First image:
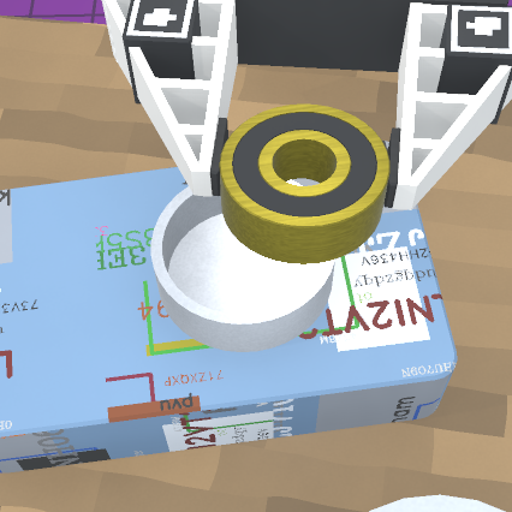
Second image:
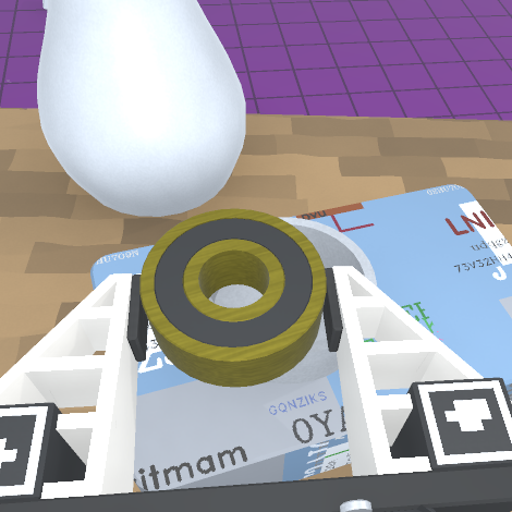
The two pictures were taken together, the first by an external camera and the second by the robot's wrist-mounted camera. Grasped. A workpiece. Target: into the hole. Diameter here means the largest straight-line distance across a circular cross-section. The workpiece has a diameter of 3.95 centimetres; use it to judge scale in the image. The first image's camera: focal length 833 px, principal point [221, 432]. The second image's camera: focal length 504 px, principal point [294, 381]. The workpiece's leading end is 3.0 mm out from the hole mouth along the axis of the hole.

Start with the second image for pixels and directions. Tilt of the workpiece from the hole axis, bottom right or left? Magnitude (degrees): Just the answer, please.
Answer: 0°
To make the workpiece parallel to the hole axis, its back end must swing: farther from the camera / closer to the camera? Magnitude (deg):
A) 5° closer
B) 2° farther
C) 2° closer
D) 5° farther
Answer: D
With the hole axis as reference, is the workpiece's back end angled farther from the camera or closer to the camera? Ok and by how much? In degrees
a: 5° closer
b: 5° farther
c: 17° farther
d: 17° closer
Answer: a
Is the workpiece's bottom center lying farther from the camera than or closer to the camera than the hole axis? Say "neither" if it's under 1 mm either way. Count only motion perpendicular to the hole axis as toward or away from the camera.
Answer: Closer
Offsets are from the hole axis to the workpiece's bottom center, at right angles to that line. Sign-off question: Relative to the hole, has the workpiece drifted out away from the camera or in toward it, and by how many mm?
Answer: In toward the camera, 12.5 mm
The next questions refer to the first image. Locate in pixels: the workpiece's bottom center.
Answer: [301, 201]
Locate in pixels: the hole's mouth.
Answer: [243, 243]
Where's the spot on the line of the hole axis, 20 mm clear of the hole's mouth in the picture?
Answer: [240, 189]
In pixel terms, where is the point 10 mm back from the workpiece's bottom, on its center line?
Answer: [303, 170]
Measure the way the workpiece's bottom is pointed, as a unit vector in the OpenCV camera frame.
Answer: [0.03, 0.47, 0.88]
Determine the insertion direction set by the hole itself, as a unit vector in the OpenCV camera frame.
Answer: [0.05, 0.39, 0.92]
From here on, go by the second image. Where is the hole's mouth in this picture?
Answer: [287, 279]
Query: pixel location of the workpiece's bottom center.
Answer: [237, 310]
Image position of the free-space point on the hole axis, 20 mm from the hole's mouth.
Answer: [291, 217]
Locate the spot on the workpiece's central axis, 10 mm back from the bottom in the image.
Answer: [234, 285]
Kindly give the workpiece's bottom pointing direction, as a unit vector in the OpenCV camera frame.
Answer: [-0.05, 0.43, 0.90]
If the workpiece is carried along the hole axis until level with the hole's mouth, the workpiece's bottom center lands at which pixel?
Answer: [237, 318]
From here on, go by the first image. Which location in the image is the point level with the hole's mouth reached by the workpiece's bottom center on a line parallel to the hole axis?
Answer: [301, 208]
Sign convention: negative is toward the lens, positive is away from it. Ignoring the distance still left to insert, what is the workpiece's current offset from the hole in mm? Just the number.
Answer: 10.3
